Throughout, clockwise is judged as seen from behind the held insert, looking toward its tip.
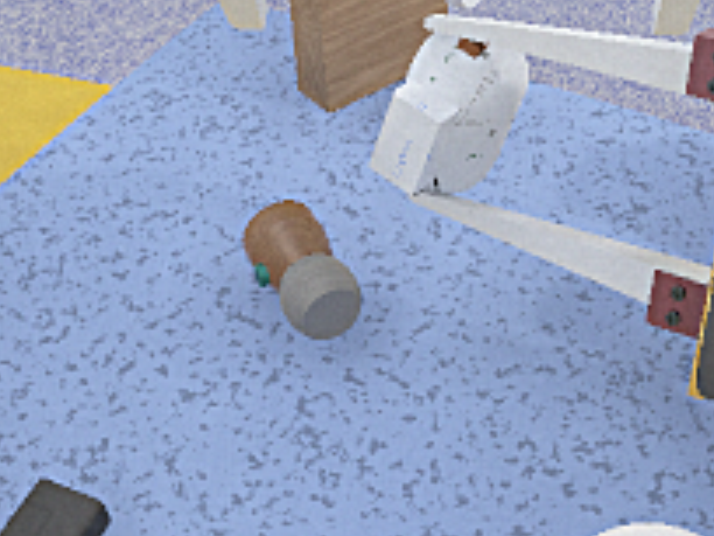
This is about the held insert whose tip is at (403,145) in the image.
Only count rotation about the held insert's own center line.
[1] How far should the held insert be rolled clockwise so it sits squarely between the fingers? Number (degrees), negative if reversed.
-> +19
